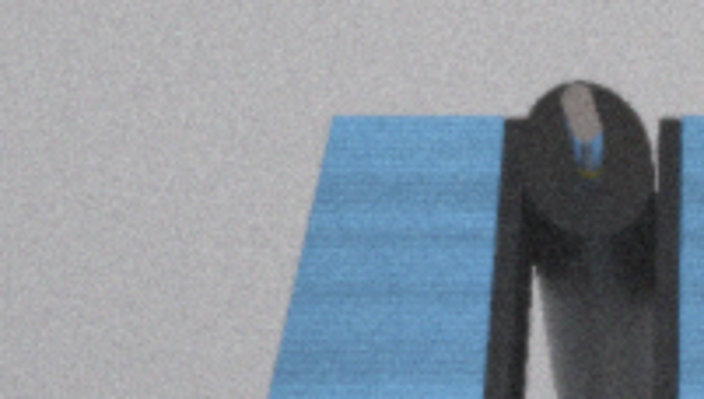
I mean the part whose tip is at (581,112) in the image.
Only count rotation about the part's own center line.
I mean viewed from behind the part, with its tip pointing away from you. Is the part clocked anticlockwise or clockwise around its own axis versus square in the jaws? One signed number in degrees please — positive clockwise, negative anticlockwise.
17
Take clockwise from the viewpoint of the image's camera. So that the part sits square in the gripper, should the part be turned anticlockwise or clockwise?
clockwise
